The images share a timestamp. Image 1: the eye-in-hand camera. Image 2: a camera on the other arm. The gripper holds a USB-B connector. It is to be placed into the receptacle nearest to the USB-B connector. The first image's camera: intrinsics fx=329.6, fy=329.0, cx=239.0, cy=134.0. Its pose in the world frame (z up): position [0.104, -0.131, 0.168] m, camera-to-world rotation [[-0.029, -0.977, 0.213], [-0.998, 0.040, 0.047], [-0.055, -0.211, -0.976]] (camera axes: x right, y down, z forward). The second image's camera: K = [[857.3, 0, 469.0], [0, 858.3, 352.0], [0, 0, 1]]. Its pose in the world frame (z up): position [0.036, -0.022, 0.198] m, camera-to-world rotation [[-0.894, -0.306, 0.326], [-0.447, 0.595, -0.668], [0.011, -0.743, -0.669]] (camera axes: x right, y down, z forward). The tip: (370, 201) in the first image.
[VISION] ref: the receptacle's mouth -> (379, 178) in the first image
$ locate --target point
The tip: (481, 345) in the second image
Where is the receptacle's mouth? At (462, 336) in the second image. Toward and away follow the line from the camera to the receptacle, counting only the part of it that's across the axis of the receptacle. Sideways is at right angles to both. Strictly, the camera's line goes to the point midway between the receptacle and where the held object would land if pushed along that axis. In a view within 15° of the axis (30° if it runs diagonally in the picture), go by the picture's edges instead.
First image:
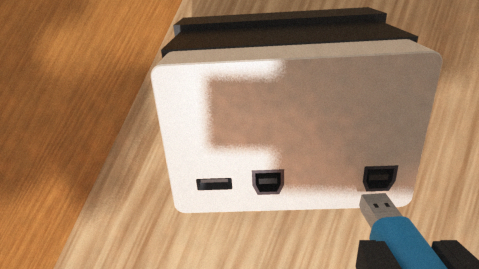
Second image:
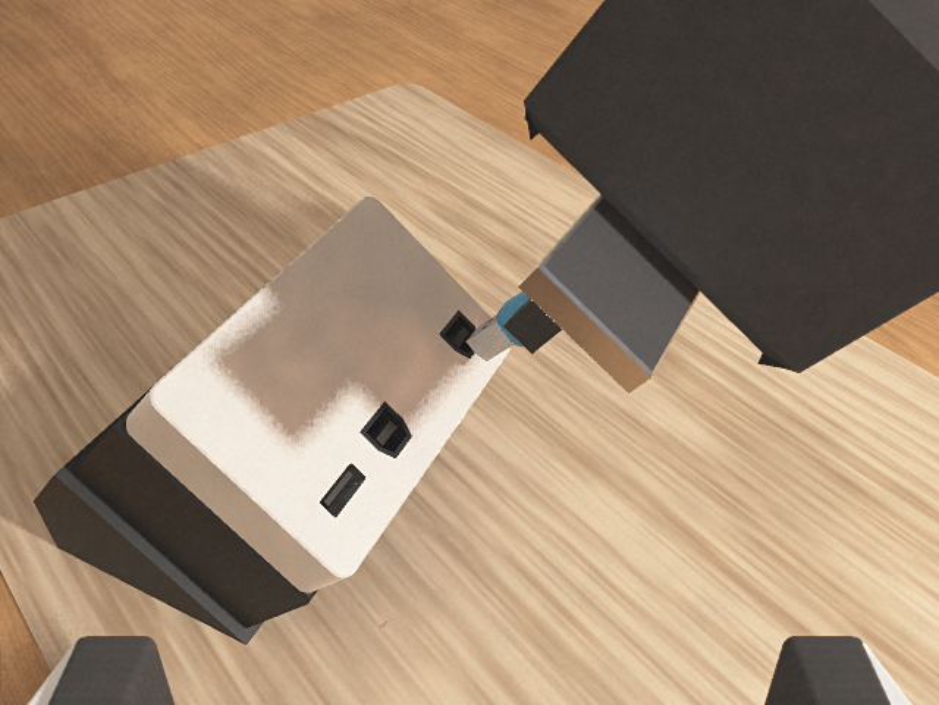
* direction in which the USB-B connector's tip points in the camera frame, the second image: [-0.66, 0.41, 0.63]
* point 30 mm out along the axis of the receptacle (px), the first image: (420, 244)
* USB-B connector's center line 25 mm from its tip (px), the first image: (413, 266)
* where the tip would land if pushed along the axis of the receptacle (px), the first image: (363, 187)
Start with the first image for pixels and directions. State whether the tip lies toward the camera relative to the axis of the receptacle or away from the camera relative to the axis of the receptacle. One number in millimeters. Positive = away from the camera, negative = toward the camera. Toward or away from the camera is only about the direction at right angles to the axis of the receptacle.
0.6
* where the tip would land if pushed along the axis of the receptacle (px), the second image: (463, 357)
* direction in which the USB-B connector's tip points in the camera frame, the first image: [-0.10, -0.49, 0.87]
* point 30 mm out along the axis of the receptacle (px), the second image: (535, 284)
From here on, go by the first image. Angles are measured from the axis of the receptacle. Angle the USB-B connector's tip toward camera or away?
away
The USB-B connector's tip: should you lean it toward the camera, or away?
away
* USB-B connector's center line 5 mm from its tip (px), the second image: (494, 336)
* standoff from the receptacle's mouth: 7.8 mm
